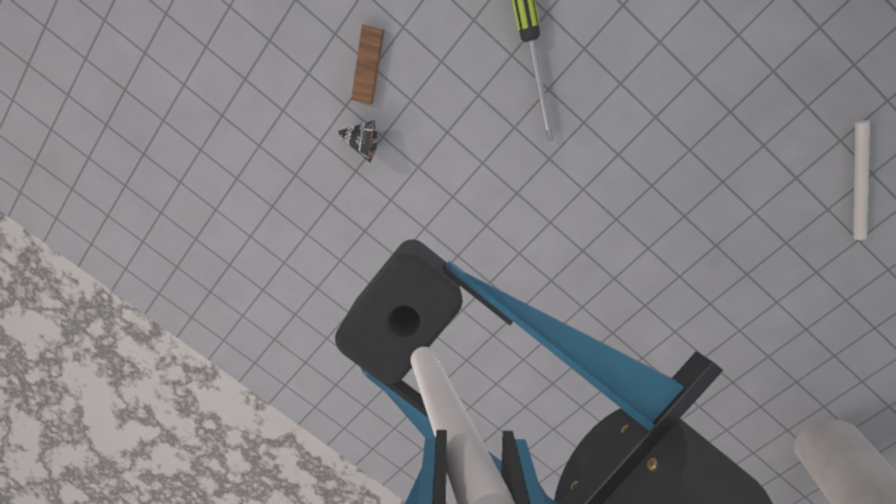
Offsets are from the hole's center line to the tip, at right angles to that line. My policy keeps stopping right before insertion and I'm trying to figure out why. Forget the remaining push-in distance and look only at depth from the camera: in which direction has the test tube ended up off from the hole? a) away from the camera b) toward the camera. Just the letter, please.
a
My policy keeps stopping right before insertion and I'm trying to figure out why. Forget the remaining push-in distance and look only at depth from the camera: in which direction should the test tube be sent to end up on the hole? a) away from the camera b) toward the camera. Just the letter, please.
b
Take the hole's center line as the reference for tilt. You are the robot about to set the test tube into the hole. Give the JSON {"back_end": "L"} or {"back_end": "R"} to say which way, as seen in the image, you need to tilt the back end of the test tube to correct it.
{"back_end": "L"}
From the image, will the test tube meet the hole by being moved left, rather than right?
Yes
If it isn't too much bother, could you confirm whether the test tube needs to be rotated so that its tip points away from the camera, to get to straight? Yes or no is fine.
No
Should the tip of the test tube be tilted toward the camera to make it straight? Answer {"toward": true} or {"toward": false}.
{"toward": true}
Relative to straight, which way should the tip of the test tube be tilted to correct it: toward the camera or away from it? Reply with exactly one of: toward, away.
toward
